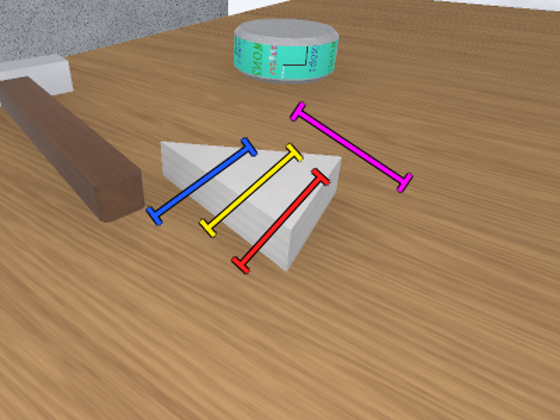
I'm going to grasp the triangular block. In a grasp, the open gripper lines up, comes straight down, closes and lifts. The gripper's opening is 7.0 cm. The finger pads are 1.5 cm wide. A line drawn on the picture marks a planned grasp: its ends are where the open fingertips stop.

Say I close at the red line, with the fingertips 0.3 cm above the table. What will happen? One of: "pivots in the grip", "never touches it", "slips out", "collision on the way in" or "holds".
holds
